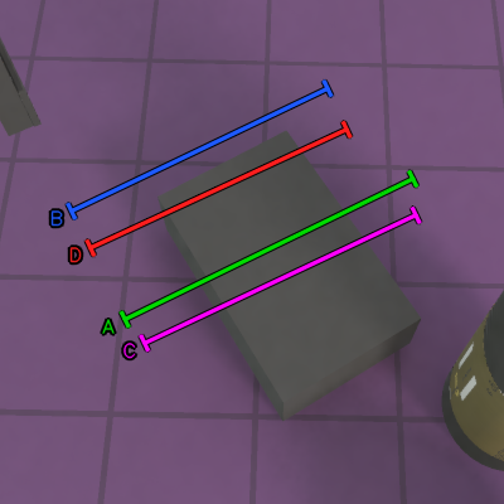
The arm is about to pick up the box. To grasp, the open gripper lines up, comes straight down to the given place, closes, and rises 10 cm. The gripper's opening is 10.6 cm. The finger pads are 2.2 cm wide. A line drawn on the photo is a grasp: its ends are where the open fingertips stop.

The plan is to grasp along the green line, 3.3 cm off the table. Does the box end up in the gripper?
No.
